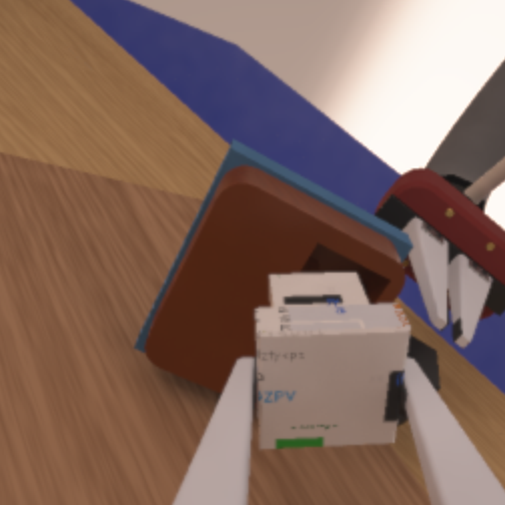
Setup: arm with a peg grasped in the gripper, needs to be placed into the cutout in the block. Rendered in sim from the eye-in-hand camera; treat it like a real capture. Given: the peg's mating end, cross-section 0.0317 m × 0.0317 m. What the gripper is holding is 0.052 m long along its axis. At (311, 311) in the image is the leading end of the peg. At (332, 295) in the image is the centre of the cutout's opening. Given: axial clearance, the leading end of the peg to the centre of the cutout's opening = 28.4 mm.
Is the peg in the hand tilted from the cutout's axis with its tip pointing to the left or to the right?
left

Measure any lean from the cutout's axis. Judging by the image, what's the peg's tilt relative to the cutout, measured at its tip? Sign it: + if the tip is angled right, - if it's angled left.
-4°

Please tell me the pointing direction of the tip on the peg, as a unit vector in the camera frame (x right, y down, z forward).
[-0.07, -0.54, 0.84]

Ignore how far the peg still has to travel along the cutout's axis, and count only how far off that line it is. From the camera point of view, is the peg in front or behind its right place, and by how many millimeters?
In front, 10.4 mm

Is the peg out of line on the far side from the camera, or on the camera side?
On the camera side, 10.4 mm.

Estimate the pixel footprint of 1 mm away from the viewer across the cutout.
2.0

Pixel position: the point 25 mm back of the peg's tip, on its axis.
(320, 346)

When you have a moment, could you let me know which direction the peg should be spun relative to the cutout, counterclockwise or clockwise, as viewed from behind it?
Clockwise

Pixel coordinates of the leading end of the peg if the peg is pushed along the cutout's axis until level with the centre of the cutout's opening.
(308, 276)
